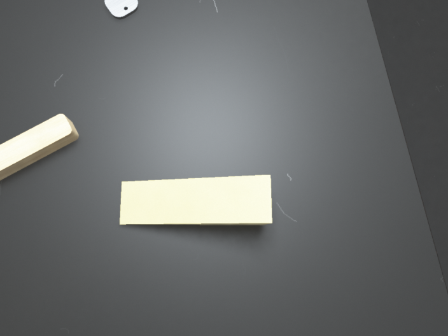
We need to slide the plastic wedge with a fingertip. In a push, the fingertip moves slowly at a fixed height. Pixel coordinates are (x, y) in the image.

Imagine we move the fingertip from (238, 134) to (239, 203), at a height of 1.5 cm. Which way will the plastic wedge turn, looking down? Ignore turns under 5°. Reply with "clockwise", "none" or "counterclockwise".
clockwise
